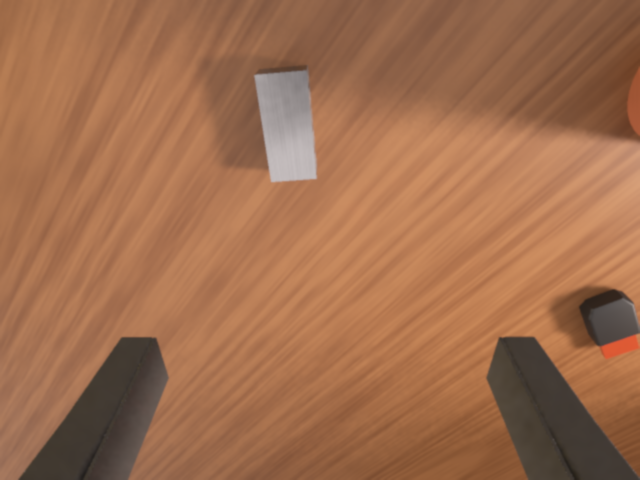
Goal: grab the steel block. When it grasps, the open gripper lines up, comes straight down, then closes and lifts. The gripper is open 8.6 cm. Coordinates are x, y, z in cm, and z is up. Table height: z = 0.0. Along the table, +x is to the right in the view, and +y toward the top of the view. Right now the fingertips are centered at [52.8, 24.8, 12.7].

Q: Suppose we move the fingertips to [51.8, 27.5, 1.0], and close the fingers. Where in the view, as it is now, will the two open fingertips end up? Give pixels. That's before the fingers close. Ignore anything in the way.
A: [214, 127] and [396, 126]

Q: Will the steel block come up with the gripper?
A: Yes.
